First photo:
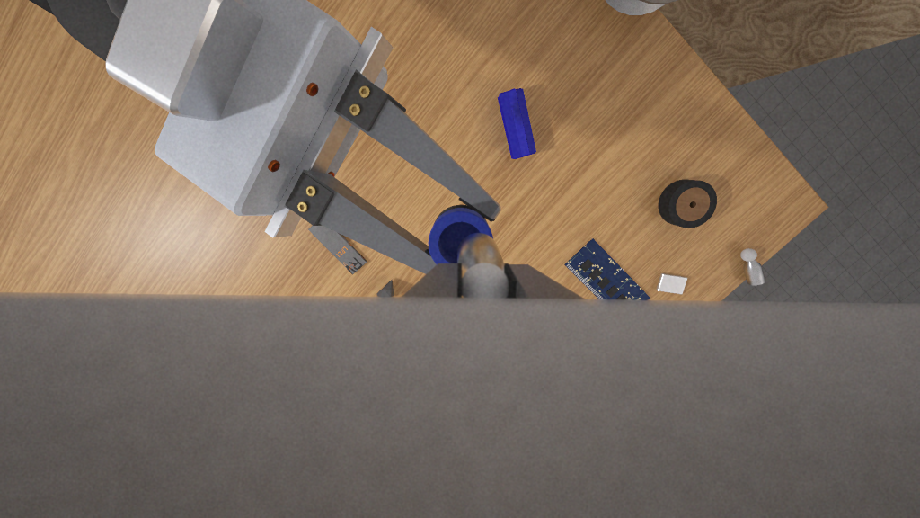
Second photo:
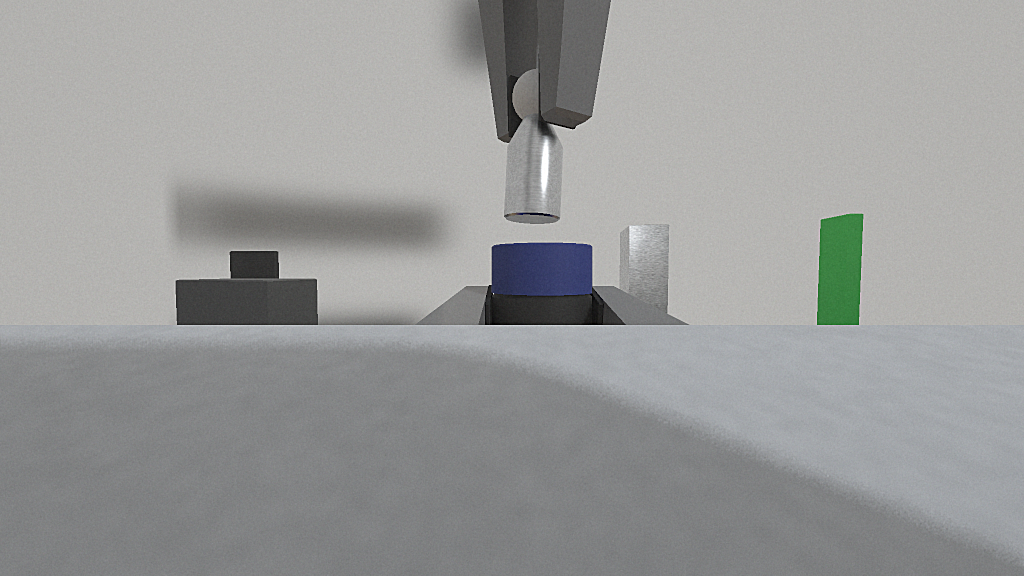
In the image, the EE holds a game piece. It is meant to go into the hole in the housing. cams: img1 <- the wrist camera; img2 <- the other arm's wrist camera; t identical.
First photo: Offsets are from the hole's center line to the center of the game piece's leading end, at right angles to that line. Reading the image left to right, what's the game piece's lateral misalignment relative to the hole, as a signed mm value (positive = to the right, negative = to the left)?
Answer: +6.2 mm
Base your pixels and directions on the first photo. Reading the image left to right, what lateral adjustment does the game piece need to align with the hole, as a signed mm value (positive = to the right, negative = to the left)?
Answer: -6.2 mm
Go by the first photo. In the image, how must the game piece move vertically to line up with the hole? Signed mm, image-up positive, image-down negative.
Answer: +1.4 mm
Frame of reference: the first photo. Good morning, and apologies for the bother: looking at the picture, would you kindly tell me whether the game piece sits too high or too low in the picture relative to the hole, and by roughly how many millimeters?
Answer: Too low, by 1.4 mm
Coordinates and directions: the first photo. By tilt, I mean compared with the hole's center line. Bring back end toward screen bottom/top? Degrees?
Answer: Toward screen top, 4°
